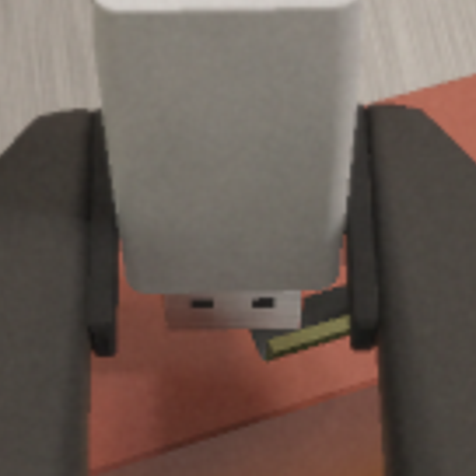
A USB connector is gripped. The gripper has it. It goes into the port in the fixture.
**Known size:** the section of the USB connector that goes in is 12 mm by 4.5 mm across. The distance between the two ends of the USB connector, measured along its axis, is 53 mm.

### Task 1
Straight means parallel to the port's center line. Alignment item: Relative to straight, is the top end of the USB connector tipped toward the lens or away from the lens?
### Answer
The top end is tipped 3° toward the lens.
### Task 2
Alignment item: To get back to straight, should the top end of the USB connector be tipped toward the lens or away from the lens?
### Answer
The top end should be tipped 3° away from the lens.
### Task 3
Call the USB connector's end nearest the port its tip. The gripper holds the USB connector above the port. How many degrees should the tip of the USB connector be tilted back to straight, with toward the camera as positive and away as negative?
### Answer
+3°
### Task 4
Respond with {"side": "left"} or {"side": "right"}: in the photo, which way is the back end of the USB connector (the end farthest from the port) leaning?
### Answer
{"side": "left"}
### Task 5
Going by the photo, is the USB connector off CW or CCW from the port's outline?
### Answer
It's off 20° CW.
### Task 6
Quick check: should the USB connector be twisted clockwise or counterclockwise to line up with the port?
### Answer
counterclockwise
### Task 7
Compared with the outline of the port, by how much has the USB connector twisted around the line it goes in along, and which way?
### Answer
Clockwise, 20°.
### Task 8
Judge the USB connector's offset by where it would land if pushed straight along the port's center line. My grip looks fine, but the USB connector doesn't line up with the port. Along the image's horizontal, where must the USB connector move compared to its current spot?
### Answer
To the right of it.
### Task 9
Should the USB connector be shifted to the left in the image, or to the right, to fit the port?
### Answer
It should be shifted to the right.
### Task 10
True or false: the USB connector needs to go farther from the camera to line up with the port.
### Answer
True
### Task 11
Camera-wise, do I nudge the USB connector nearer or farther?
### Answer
farther
